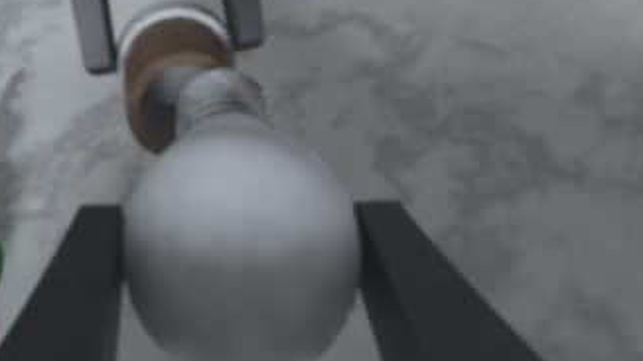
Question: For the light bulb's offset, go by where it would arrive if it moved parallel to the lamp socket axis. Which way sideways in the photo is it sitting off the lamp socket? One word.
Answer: right
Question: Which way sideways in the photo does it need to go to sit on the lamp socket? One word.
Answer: left
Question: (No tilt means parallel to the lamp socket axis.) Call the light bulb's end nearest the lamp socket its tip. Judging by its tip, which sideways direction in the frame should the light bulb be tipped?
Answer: Left
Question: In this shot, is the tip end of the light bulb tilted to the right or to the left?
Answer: It's tilted to the right.
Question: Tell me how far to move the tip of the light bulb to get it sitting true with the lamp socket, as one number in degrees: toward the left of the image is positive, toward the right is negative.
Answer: 5°
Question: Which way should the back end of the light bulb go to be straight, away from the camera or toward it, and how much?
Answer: Away from the camera, 3 degrees.
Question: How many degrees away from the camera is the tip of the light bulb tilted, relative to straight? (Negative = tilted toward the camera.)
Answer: 3°
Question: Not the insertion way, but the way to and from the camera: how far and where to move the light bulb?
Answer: 1.3 mm farther from the camera
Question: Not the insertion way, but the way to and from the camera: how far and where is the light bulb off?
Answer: 1.3 mm too close to the camera
